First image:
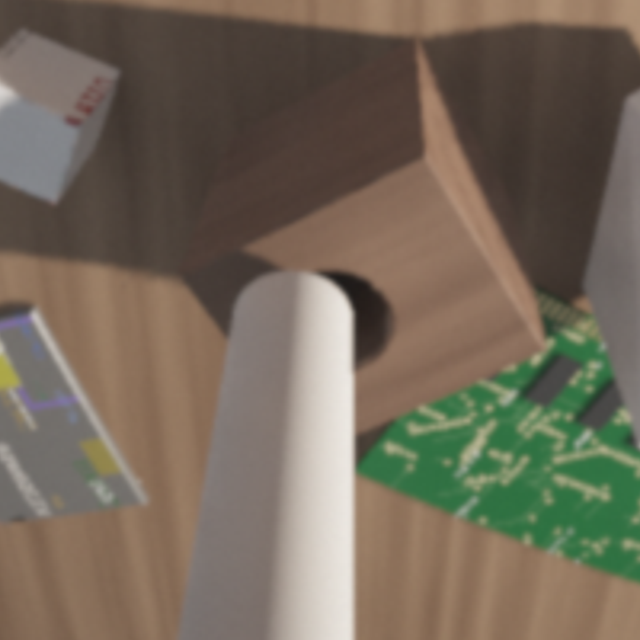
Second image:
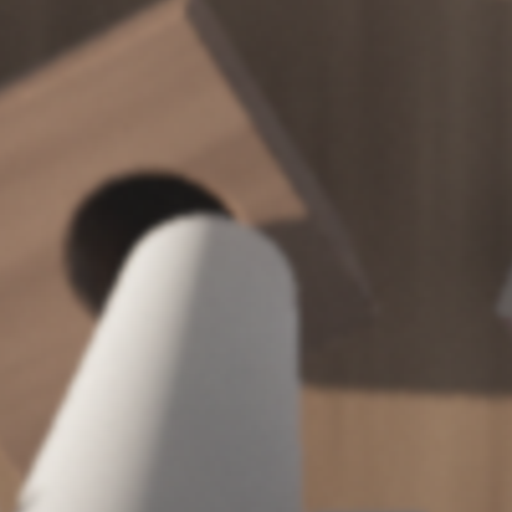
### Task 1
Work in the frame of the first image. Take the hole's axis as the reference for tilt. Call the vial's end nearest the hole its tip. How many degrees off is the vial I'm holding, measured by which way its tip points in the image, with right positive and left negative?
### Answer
-2°

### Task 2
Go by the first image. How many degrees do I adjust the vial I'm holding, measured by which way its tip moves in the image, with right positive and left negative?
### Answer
2°

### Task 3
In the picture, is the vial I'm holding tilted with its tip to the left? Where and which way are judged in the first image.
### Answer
Yes

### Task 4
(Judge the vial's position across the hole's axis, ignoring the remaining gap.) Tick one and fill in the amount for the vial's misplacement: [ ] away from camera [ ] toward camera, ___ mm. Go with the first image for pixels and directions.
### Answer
Toward camera, 2.5 mm

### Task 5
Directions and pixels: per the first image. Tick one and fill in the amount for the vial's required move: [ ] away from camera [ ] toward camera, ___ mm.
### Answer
Away from camera, 2.5 mm

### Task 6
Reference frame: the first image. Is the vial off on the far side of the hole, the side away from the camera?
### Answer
No

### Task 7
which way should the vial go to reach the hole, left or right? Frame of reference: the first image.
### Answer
right

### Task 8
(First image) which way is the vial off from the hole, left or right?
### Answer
left
